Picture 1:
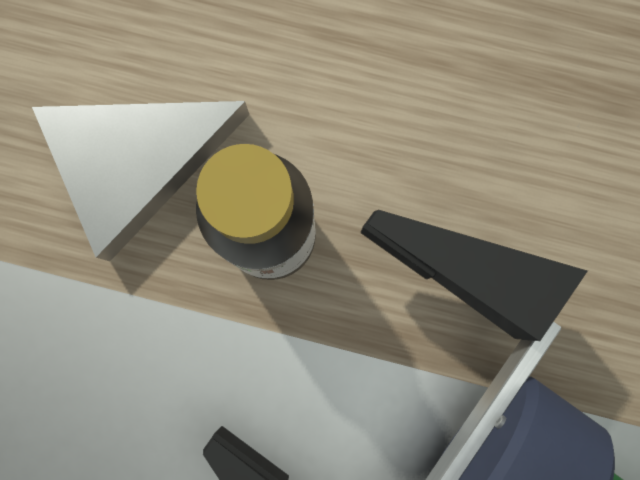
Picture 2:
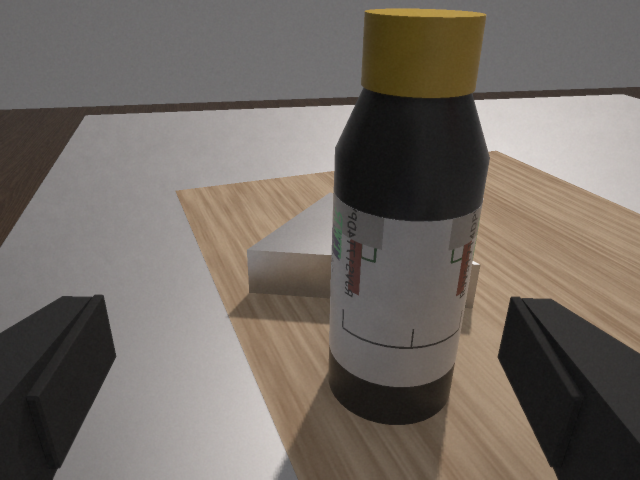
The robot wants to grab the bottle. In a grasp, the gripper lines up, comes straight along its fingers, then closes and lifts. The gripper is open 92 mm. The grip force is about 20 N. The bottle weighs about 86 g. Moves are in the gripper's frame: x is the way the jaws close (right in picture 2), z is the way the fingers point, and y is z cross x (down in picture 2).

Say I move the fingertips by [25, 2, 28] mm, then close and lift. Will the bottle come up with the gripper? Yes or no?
Yes
